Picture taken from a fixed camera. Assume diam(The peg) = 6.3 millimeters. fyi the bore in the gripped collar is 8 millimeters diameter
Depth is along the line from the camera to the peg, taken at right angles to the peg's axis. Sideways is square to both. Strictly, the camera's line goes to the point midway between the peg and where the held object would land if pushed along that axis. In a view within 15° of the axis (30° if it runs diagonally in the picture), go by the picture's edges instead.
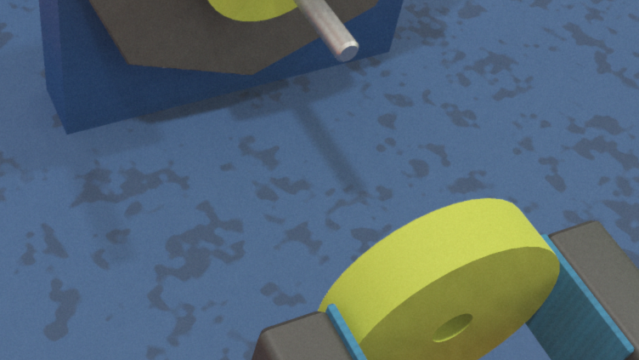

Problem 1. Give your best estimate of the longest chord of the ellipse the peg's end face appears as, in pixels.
21 px
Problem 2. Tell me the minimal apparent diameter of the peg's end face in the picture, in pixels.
12 px
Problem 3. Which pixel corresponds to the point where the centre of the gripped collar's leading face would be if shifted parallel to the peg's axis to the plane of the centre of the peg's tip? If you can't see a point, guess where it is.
x=257, y=39
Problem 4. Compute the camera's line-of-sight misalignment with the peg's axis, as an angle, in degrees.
53.0°
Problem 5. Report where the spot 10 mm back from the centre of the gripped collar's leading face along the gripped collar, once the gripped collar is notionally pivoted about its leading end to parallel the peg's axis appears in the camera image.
x=449, y=323
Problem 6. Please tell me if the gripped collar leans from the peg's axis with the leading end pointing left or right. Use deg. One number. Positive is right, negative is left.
0.0
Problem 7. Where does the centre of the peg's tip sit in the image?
x=348, y=53
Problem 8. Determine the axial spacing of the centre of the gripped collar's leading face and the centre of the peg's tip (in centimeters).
6.87 cm
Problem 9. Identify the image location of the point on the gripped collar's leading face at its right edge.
x=520, y=211
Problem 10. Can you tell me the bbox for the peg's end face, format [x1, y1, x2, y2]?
[339, 45, 357, 61]
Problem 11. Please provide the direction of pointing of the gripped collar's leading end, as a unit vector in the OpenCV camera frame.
[-0.40, -0.70, 0.59]
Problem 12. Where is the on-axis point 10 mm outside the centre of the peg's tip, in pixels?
x=369, y=80
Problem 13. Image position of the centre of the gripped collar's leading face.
x=419, y=278
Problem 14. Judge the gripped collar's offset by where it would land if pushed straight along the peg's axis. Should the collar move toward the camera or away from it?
away
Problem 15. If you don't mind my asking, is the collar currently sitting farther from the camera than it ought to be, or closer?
closer
